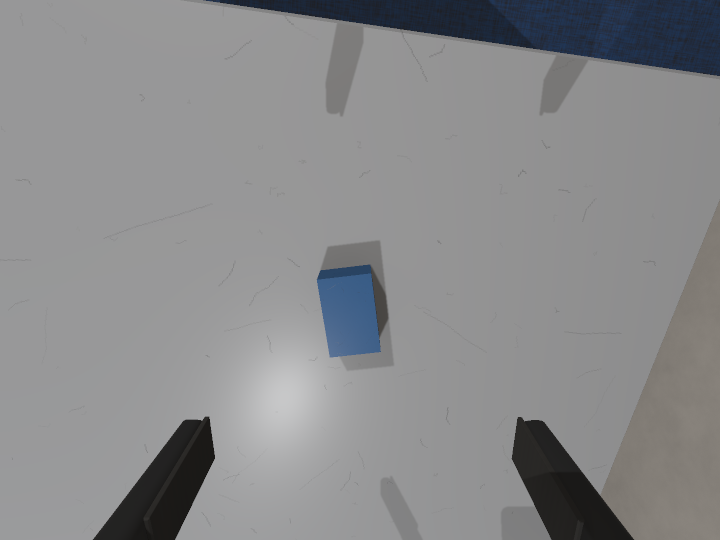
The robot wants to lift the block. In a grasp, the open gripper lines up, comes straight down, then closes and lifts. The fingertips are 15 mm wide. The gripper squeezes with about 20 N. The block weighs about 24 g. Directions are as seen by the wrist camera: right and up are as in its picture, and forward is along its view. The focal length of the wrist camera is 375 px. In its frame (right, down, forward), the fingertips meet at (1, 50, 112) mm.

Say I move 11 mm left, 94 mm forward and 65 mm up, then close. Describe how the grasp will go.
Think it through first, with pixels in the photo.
Open fingertips: (260, 242) and (423, 241)
Their height above the table: 12 mm
Way in: clear.
Between the pads: nothing. They close 9 mm to the side of it.
Answer: The fingers miss it, and close on air.

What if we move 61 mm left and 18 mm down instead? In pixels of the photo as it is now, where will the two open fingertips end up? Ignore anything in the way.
(8, 495) and (308, 496)

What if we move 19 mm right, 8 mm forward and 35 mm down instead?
(282, 533) and (563, 535)
